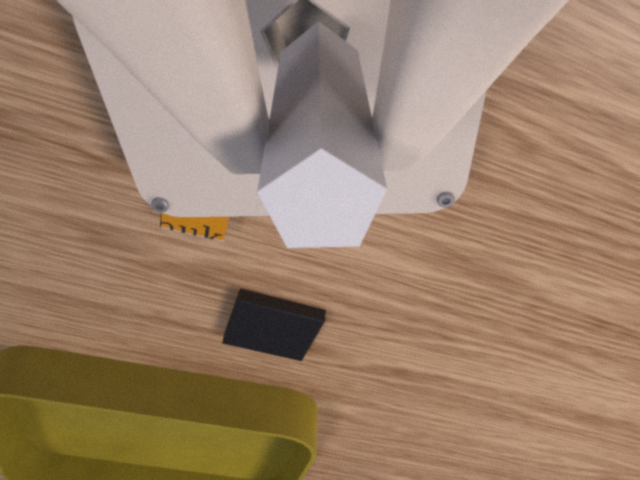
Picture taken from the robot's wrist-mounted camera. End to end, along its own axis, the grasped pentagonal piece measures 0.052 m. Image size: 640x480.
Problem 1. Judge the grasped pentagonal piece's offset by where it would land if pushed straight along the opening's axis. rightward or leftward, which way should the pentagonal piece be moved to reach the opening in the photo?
leftward
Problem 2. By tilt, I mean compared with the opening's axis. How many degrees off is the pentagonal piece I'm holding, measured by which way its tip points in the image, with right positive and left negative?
-2°
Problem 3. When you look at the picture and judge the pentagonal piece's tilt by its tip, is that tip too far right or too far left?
The tip is too far left.
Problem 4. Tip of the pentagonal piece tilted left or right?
Left
